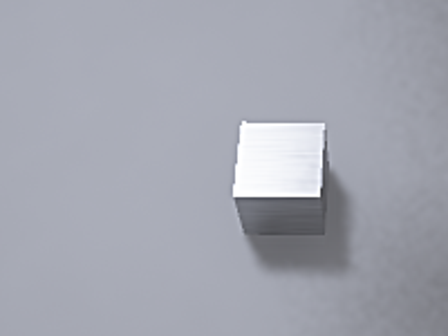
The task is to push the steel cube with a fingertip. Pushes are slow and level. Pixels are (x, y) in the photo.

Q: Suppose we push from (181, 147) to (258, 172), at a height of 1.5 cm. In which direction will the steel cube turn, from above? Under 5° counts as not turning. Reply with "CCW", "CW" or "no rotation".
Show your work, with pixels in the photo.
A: In the photo, it goes mostly right.
The center of mass is at (283, 179).
The push's line passes through the center of mass.
Pushing right, through the center of mass, slides it with almost no turn.
Answer: no rotation
